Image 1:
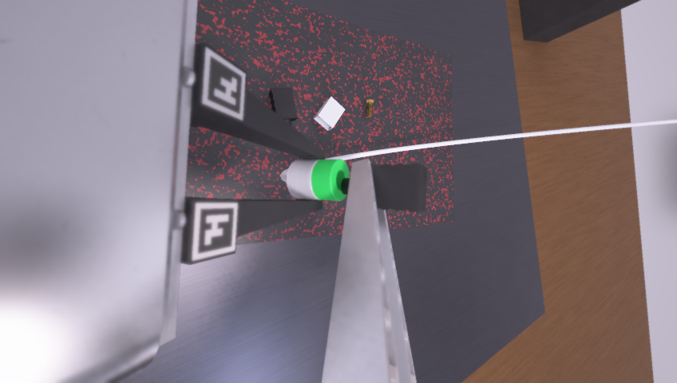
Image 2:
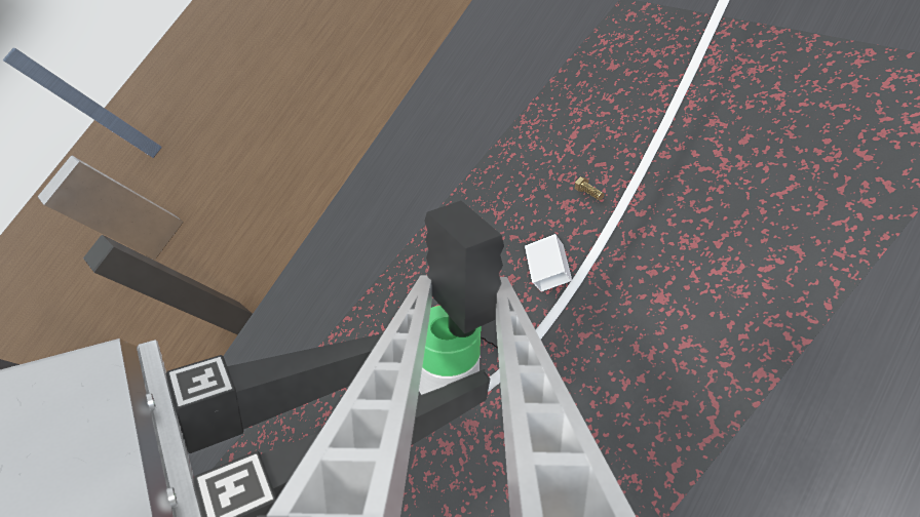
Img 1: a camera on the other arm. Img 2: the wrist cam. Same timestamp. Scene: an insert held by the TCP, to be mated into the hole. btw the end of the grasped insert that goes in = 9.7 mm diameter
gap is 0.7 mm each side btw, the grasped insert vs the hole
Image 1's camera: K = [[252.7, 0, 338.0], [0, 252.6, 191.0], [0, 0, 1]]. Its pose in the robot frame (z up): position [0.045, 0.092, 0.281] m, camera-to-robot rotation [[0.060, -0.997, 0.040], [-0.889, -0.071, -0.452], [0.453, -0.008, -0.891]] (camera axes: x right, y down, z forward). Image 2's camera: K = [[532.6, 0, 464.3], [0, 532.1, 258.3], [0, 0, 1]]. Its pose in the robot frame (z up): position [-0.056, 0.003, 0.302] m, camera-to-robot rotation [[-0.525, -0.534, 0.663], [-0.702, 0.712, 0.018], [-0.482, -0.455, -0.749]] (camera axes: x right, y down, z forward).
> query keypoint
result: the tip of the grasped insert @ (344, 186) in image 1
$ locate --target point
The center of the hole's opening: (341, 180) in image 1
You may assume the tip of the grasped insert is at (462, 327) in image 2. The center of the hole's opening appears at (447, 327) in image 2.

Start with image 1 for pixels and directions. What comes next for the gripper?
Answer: Move the insert 3.5 mm toward the top of the picture and 3.9 mm to the near side. Then guide it straight in.
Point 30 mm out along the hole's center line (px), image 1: (393, 180)
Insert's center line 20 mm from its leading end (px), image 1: (377, 187)
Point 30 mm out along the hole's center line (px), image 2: (446, 260)
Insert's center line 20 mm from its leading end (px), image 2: (462, 284)
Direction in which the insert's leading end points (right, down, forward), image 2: [-0.01, 0.78, 0.62]
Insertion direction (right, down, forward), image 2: [-0.01, 0.78, 0.62]
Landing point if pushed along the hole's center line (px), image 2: (462, 328)
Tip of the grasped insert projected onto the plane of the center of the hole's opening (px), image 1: (344, 186)
